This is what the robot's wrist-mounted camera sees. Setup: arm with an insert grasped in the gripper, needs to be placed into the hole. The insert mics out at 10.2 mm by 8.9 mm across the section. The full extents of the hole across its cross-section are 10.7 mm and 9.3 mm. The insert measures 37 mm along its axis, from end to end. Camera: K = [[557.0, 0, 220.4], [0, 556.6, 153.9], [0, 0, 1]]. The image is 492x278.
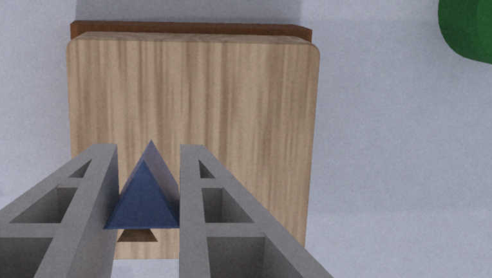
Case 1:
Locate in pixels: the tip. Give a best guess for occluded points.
(151, 169)

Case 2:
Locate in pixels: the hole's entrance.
(137, 231)

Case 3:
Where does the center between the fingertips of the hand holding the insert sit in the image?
(149, 180)

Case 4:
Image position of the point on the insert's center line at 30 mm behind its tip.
(145, 196)

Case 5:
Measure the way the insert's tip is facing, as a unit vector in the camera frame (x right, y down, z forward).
[-0.10, -0.10, 0.99]

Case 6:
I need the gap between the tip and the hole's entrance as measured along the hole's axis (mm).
30.6 mm

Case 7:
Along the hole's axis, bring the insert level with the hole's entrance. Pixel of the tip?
(156, 129)

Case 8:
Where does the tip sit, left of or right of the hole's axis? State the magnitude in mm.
right, 1.1 mm

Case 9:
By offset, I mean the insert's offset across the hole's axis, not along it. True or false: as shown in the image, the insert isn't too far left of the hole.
True

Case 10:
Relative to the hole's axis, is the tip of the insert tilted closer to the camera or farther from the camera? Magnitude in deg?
farther, 11°

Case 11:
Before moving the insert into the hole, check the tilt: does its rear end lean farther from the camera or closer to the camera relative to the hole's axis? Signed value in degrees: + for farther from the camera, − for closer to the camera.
-11

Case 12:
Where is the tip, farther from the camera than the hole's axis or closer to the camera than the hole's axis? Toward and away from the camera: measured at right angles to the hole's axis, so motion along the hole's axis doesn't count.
closer

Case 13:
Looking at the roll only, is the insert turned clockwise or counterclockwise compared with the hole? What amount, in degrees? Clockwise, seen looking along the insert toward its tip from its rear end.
0°

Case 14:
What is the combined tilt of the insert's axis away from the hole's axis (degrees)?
11°
